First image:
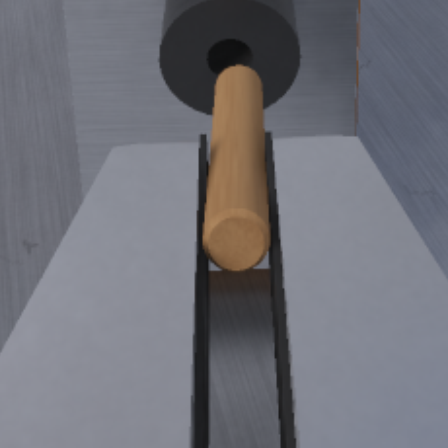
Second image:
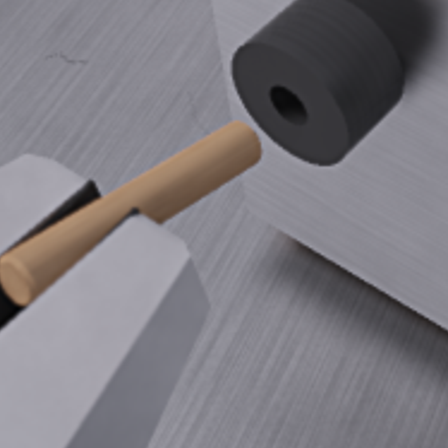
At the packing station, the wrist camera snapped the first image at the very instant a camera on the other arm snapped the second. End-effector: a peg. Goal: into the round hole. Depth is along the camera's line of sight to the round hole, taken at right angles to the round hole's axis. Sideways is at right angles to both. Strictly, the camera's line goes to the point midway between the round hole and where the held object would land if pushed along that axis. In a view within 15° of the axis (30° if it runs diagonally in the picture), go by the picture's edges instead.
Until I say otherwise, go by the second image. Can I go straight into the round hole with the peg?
No. Swing the peg's back end 9 degrees toward the bottom of the picture and 11 degrees further from the camera, pivoting on its tip. Shift the peg 2.1 mm further from the camera. Then slide it straight in.
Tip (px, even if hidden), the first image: [238, 86]
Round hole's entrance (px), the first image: [230, 58]
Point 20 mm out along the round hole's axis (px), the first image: [231, 181]
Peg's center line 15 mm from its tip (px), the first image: [237, 150]
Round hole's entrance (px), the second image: [288, 105]
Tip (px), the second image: [246, 141]
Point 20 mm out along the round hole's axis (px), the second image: [161, 223]
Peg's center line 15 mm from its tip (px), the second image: [140, 205]
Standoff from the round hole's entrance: 7.8 mm
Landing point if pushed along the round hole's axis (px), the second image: [294, 97]
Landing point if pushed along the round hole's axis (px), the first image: [237, 45]
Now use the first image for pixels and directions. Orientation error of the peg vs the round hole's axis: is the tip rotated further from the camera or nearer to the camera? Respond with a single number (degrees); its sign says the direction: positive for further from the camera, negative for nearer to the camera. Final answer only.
14
